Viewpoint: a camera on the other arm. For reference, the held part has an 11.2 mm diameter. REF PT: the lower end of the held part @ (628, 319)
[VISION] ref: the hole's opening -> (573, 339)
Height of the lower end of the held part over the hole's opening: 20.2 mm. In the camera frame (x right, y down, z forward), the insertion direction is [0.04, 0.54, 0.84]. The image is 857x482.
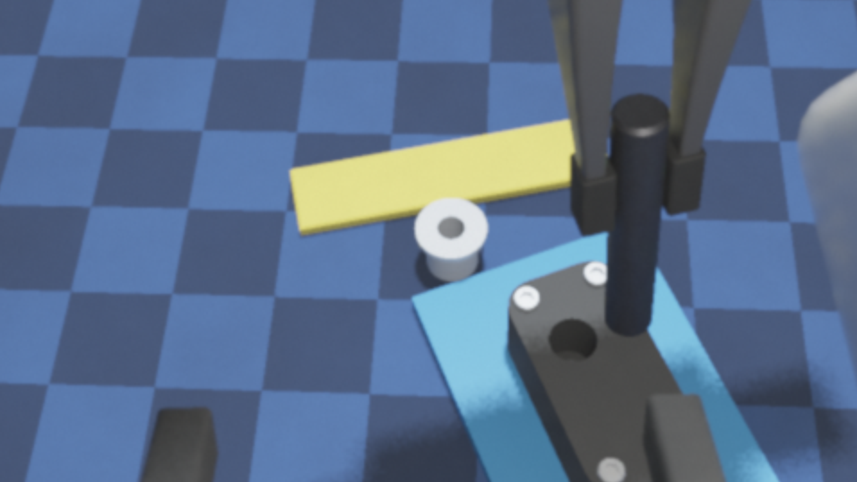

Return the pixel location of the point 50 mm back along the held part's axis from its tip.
(636, 177)

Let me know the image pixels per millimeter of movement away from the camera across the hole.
3.5

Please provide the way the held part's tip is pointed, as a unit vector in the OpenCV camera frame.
[0.09, 0.62, 0.78]

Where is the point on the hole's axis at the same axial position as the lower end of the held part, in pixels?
(578, 299)

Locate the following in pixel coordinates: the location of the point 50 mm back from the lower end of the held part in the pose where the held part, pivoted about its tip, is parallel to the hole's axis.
(652, 196)

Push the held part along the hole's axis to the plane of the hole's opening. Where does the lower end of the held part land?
(619, 358)

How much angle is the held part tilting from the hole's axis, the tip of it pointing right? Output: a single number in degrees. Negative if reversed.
+4

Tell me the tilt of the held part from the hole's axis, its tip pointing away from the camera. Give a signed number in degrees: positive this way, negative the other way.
-5

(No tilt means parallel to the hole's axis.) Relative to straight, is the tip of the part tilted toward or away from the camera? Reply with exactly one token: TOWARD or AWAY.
TOWARD

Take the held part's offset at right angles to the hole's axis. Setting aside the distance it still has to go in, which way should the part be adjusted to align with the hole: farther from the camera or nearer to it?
Farther
